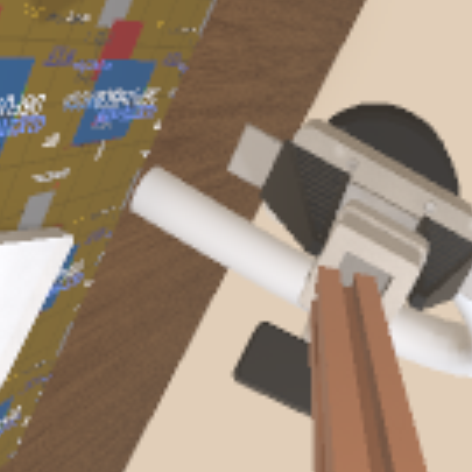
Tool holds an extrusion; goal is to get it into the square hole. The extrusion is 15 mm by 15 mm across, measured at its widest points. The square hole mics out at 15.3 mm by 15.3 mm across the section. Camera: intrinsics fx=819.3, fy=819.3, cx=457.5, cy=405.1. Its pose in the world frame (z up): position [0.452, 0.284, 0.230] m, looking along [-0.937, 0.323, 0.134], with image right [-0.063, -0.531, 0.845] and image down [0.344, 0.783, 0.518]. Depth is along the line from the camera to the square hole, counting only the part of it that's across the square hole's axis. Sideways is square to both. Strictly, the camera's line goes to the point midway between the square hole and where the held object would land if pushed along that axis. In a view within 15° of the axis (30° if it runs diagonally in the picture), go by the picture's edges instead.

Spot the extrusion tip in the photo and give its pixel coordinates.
[341, 297]
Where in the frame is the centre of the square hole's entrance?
[358, 286]
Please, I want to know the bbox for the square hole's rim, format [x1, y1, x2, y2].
[323, 250, 394, 320]
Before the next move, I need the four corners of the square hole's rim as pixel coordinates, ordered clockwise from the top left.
[347, 250], [394, 276], [370, 320], [323, 296]
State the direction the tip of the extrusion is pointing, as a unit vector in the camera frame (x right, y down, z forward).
[-0.17, -0.45, 0.88]
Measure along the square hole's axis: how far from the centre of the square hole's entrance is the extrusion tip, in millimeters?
Unclear at this size: about 14 to 39 mm. A closer look would settle it.
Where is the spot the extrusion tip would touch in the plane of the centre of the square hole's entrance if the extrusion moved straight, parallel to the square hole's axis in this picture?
[350, 279]
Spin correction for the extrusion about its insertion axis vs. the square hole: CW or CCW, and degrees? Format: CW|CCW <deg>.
CW 15
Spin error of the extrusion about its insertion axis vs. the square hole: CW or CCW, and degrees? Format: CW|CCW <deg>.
CCW 15
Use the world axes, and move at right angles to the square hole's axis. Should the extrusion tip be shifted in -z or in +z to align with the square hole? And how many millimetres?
+z, 3.2 mm
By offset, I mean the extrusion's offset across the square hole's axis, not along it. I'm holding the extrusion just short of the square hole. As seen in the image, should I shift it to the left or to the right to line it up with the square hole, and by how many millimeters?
To the right, 3.1 mm
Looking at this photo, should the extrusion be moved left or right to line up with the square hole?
It should be moved right.
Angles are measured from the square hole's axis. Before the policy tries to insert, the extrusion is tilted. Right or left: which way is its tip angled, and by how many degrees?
Left, 10 degrees
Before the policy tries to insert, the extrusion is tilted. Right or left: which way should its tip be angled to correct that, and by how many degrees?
Right, 10 degrees
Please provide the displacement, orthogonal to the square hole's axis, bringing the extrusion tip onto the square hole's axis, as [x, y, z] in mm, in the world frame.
[-0.3, 0.5, 3.2]
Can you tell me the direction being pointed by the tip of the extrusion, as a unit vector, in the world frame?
[-0.97, 0.03, -0.26]
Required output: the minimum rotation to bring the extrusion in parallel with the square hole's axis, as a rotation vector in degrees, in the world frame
[0, 10, 1]
